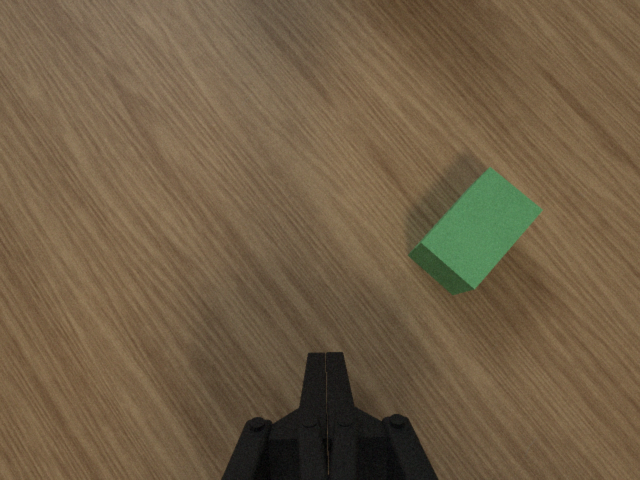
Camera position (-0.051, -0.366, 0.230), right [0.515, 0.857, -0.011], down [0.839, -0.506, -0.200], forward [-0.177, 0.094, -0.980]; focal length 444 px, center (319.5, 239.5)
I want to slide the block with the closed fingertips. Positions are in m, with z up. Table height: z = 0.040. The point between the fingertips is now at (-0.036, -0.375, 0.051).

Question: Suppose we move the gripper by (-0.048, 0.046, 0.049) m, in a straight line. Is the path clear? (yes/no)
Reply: yes
